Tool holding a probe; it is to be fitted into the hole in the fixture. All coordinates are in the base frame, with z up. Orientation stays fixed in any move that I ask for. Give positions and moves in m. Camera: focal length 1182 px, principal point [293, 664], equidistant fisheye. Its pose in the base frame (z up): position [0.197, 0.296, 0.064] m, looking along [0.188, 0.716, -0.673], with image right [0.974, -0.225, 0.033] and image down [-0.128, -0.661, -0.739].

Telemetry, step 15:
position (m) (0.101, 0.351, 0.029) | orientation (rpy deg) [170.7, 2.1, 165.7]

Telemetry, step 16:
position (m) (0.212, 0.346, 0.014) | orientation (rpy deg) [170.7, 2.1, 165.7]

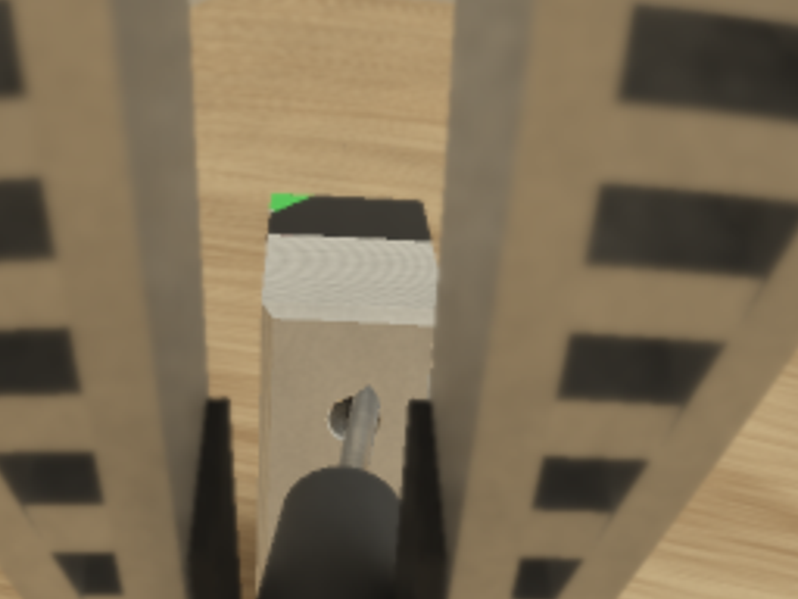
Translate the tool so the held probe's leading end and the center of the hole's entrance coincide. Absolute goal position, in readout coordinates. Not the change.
(0.213, 0.354, 0.006)
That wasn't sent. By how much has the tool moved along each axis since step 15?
(0.111, -0.005, -0.015)
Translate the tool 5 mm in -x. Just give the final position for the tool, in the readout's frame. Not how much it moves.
(0.207, 0.346, 0.014)
